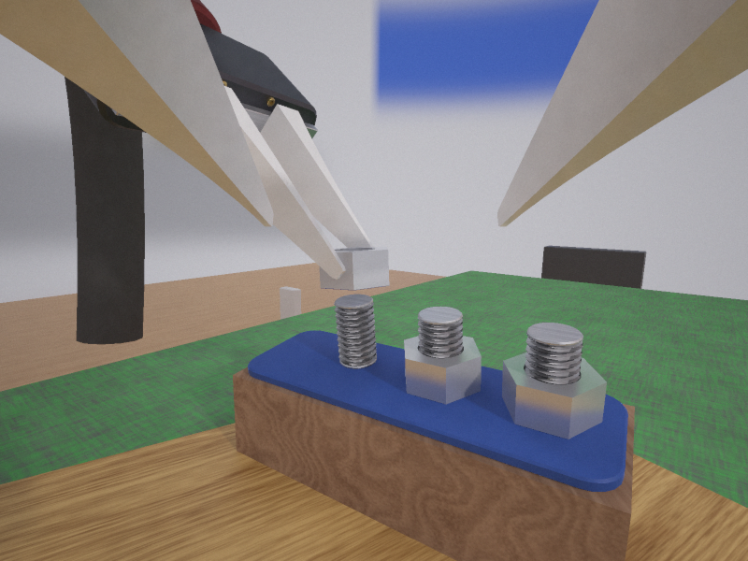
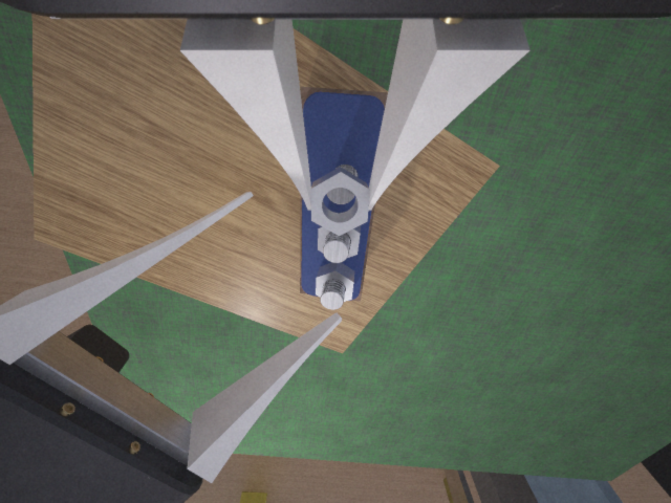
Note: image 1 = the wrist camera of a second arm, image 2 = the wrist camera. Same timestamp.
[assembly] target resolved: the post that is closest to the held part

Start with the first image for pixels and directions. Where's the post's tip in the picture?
[353, 299]
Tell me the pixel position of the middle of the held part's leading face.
[355, 284]
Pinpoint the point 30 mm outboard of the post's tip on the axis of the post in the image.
[349, 240]
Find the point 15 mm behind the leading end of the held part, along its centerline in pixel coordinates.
[354, 253]
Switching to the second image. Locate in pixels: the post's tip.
[340, 190]
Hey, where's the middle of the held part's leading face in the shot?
[339, 197]
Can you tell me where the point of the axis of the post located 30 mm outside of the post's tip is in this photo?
[334, 206]
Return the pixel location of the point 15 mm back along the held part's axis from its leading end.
[339, 204]
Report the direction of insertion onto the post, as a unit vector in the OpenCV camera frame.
[0.13, -0.48, 0.87]
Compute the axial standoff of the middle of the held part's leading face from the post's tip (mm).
8.3 mm
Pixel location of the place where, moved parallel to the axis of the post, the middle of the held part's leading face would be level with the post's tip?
[340, 193]
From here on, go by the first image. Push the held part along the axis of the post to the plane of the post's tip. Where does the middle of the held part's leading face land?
[356, 300]
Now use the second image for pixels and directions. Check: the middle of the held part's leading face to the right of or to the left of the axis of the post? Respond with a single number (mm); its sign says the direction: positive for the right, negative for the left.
+0.6
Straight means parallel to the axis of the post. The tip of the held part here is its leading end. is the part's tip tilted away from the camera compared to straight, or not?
yes
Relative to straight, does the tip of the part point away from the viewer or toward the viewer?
away
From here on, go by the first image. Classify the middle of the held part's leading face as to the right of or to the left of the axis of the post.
Right
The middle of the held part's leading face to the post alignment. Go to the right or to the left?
Left
